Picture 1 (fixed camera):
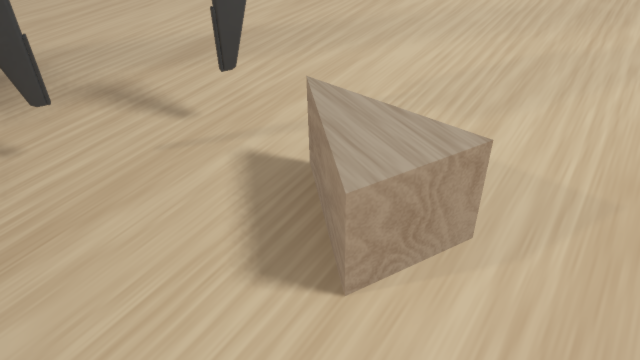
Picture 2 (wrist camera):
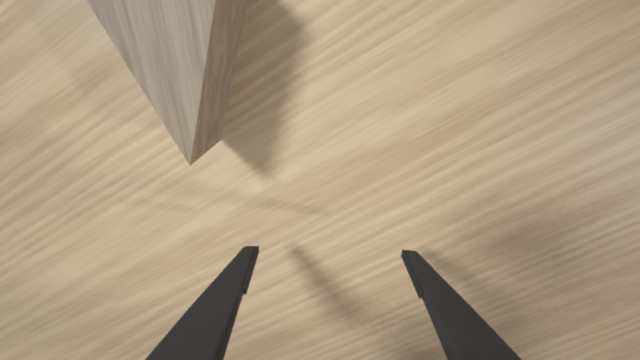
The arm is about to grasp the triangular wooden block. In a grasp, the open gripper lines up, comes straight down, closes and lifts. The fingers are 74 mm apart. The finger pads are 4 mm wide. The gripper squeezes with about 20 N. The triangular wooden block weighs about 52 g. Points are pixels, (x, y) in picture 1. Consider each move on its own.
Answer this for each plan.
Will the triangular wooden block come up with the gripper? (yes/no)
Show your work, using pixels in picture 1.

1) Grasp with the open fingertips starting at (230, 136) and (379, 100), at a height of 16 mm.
Way in: clear.
Between the pads: nothing. They close 10 mm to the side of it.
Answer: no

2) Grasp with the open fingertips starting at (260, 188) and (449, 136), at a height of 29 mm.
Way in: clear.
The fingers overlap it by 13 mm from their tips.
Width at the pads: 35 mm
Once gripped, the pads press on it about 20° from head-on.
Weight: about 52 g
Center of mass: (374, 179), 3 mm horizontally from the middle of where it's gripped
The pads can hold that.
Answer: yes

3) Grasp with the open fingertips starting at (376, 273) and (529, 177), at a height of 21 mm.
Way in: clear.
Between the pads: nothing. They close 3 mm to the side of it.
Answer: no

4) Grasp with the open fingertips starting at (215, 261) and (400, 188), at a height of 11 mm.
Way in: a finger hits the triangular wooden block at (405, 115).
Answer: no
